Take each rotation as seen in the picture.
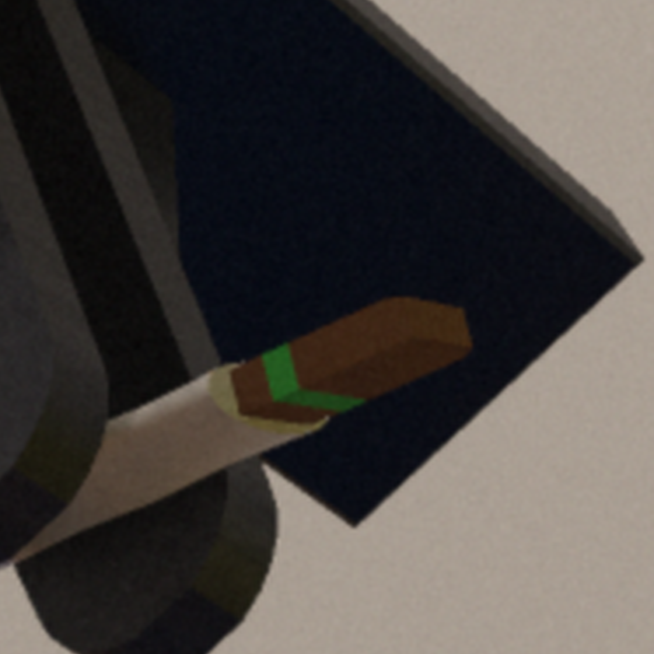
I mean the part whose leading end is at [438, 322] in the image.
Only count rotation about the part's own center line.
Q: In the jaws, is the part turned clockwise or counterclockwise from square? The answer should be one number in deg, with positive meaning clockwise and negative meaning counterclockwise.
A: -24
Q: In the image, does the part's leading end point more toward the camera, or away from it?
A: Toward
